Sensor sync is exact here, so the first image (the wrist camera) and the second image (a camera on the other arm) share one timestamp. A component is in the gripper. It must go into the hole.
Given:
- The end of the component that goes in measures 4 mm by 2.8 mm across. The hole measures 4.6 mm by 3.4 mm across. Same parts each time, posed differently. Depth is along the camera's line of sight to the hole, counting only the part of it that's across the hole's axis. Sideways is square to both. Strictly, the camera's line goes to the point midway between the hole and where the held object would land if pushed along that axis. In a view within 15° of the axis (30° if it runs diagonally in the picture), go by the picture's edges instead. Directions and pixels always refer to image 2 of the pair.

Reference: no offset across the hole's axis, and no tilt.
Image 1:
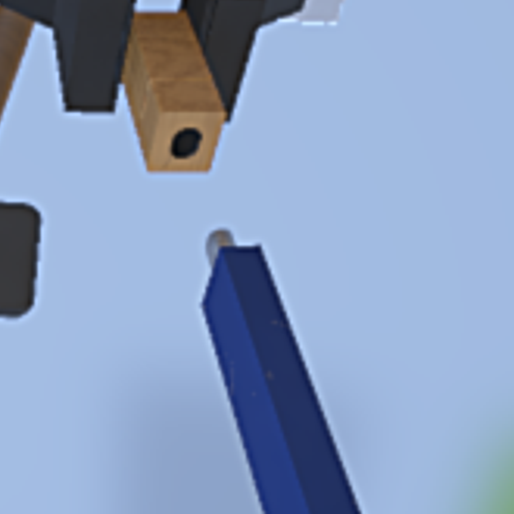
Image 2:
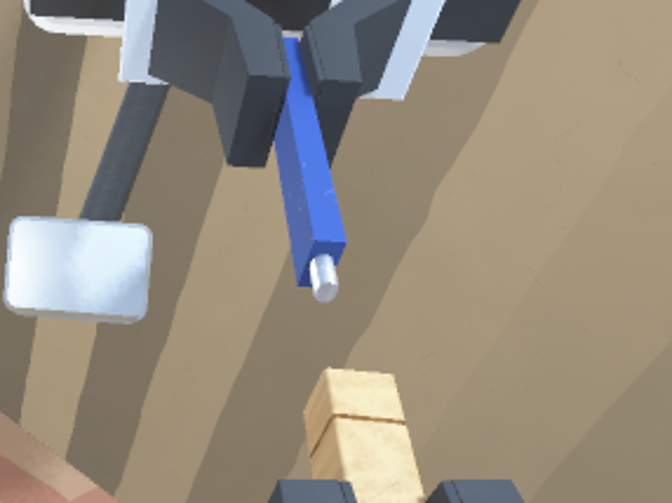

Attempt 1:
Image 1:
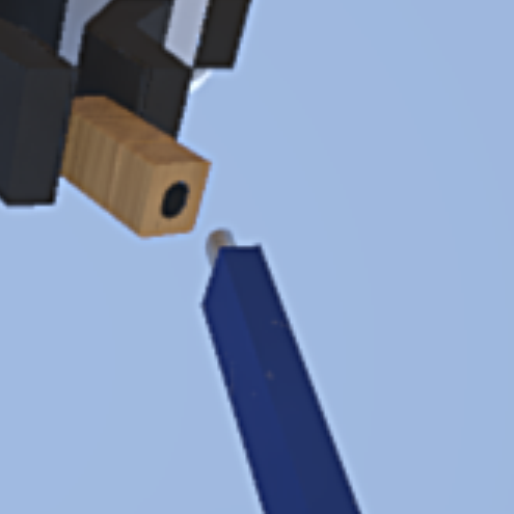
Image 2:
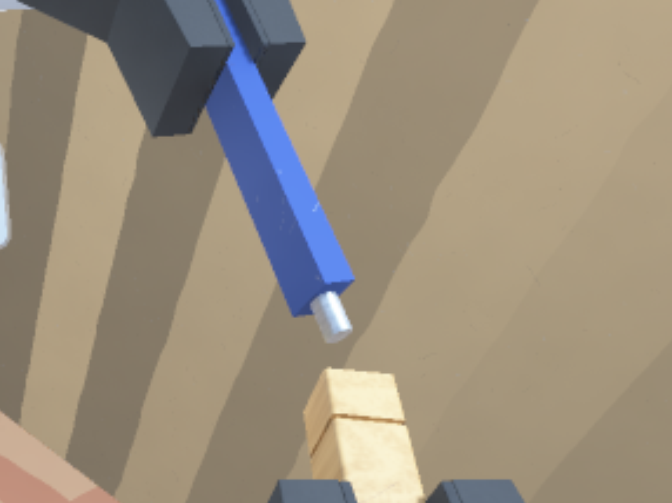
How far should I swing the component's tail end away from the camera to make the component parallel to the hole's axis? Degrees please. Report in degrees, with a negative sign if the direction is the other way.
23
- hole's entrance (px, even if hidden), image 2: (346, 395)

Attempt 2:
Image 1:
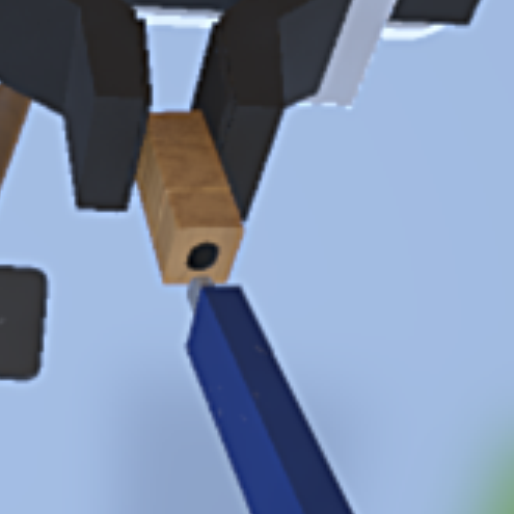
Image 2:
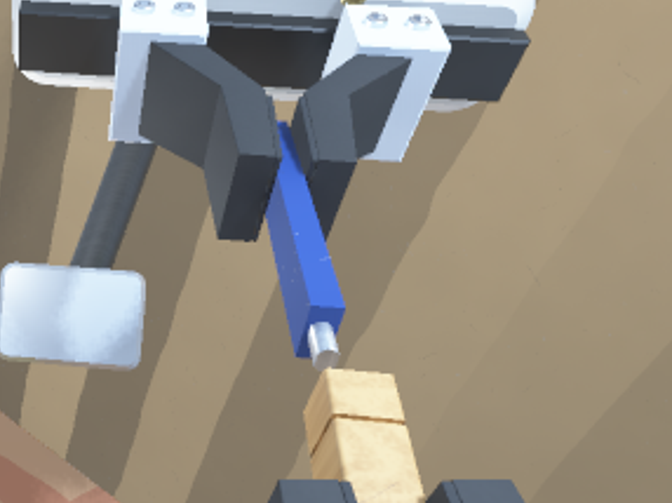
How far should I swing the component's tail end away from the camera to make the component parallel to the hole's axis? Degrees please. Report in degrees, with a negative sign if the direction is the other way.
-8
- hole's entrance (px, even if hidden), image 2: (346, 395)
